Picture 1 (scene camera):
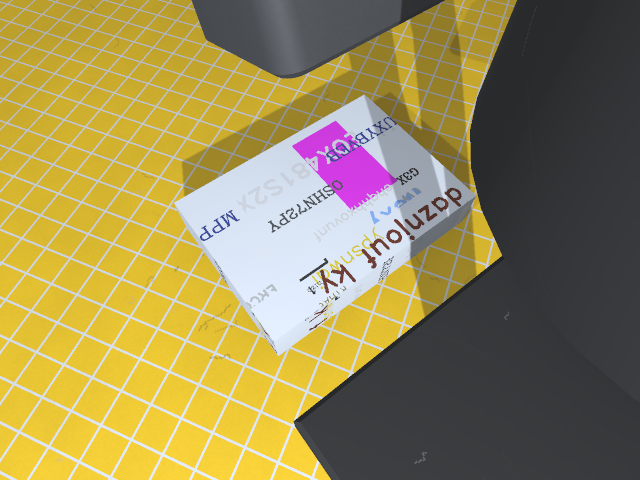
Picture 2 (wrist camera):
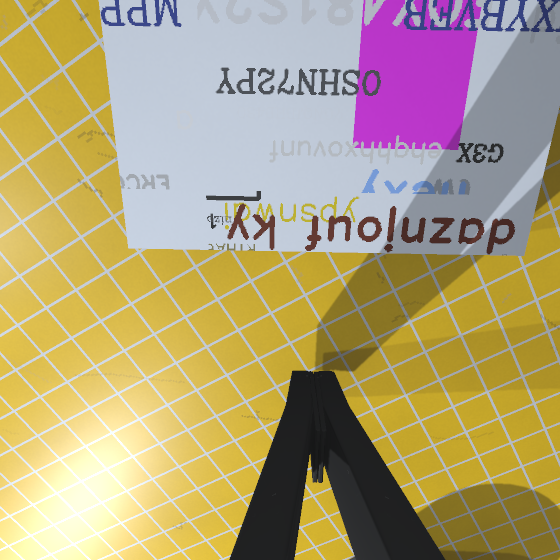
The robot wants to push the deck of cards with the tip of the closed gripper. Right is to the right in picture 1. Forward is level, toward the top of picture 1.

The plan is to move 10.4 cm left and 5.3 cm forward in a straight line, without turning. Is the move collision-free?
No
